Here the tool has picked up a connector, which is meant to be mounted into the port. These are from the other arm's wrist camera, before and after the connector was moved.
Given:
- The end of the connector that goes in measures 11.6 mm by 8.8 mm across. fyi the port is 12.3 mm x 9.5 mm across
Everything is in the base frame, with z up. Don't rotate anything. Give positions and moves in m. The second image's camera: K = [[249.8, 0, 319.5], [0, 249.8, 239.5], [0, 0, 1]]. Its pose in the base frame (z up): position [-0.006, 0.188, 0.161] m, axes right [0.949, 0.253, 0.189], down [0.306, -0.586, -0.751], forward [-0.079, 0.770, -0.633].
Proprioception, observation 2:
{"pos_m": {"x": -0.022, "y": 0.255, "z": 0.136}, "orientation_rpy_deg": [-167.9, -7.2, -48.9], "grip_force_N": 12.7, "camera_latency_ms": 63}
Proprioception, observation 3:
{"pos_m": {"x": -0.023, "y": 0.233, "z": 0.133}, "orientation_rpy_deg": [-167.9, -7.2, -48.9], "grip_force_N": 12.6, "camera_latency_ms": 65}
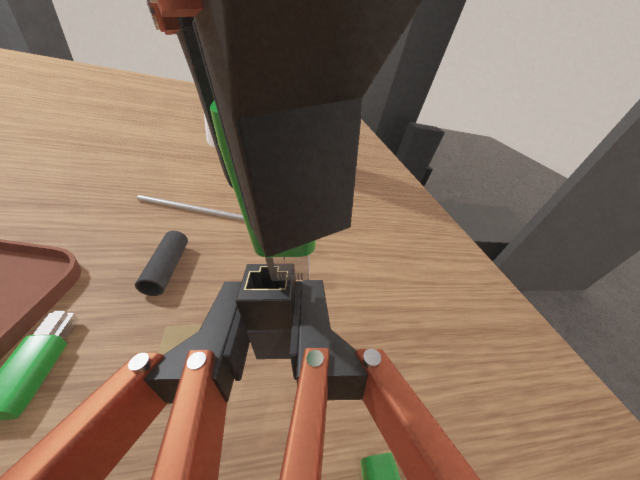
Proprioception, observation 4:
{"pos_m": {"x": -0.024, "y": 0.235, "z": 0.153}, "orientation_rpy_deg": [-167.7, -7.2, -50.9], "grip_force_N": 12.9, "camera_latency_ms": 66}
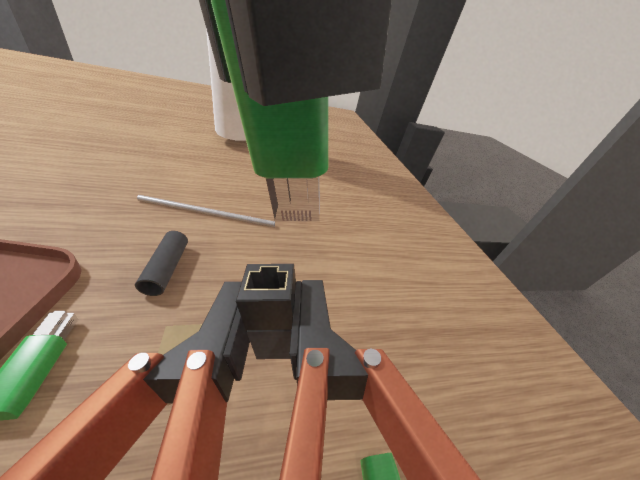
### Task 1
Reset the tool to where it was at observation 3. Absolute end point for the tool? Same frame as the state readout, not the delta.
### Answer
{"x": -0.023, "y": 0.233, "z": 0.133}

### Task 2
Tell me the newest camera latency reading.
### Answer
66 ms
